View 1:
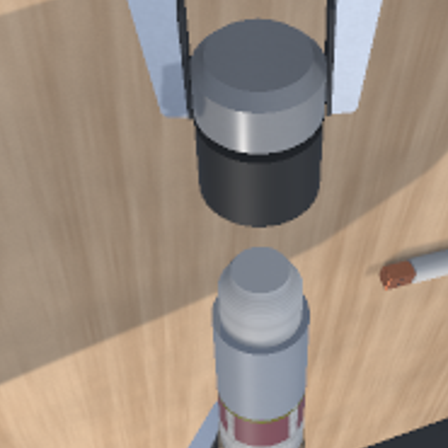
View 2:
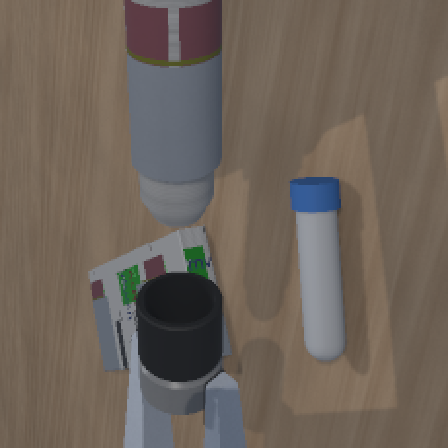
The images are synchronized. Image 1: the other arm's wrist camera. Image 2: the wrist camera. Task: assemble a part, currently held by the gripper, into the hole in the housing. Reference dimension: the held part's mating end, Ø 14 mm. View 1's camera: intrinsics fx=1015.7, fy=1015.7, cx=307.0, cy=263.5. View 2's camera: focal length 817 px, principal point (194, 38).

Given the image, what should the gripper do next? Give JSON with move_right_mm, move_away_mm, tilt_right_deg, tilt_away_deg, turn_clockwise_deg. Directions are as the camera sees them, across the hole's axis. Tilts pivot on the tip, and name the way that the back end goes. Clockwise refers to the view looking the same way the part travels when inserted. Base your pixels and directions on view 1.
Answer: {"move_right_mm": 0.0, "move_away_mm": 0.0, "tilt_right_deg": 0, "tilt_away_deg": 0, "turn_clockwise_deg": 0}
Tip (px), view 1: (260, 269)
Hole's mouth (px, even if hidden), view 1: (259, 182)
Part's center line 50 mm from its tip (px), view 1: (261, 420)
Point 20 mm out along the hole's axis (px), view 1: (260, 266)
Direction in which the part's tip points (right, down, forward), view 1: [0.03, -0.61, -0.79]
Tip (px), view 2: (177, 212)
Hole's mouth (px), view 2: (179, 298)
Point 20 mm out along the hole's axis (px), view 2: (177, 215)
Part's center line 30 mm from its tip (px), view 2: (174, 70)
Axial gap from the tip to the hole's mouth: 20.8 mm
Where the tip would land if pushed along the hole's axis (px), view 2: (179, 298)
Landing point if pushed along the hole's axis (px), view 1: (259, 182)
